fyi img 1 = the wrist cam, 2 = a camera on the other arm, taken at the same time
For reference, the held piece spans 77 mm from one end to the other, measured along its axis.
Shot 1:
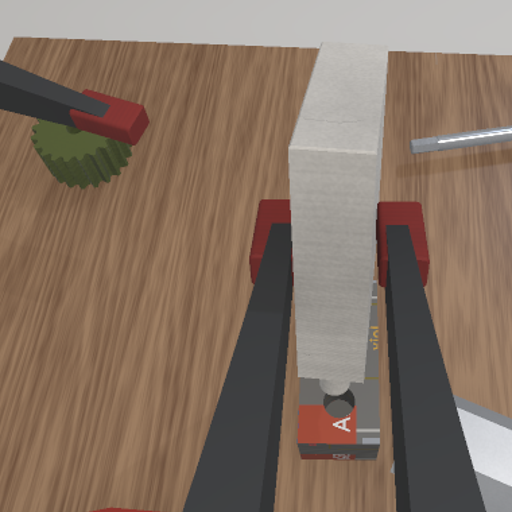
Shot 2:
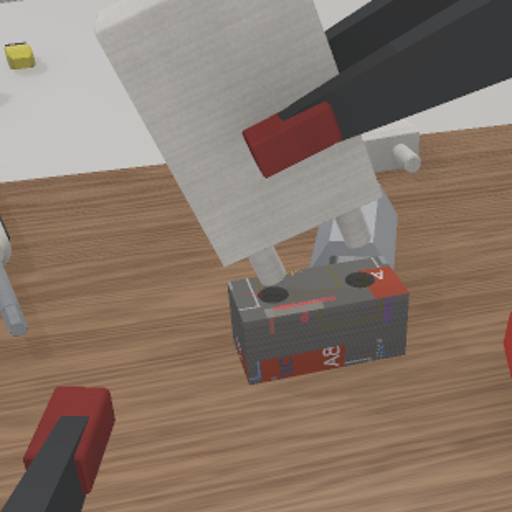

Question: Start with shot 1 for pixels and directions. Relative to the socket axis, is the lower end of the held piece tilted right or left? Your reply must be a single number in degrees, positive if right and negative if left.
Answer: -1

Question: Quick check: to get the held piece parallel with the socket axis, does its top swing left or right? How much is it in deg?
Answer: 1 deg left

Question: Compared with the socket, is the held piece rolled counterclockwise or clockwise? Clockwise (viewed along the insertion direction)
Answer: clockwise

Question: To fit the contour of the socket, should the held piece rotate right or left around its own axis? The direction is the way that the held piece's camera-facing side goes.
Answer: right

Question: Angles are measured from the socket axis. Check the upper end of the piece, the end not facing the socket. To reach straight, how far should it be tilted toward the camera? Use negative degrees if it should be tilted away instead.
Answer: 20°

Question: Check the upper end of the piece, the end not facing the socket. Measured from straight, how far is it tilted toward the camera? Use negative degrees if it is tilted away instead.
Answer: -20°

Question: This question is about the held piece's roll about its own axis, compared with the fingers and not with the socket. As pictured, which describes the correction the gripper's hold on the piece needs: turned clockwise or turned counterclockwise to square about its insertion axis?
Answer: It needs to be turned counterclockwise.

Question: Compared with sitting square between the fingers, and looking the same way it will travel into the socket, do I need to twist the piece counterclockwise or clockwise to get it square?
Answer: counterclockwise

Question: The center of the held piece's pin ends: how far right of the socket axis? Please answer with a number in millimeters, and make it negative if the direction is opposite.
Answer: 0
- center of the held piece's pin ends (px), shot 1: [340, 345]
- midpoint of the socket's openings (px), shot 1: [339, 355]
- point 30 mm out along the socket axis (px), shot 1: [339, 314]
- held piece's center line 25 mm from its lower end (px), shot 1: [341, 278]
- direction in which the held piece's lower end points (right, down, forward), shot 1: [-0.02, 0.79, 0.61]
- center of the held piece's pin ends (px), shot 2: [316, 260]
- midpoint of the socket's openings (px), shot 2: [317, 287]
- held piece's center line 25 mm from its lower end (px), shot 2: [282, 184]
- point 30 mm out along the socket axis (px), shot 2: [314, 187]
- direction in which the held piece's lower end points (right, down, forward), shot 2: [0.34, 0.66, 0.67]
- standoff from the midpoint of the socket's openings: 9 mm
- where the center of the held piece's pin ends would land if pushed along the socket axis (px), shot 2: [317, 287]
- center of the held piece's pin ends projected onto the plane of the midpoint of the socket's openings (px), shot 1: [340, 356]

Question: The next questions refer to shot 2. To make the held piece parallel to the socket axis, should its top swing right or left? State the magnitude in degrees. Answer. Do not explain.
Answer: 19 deg right
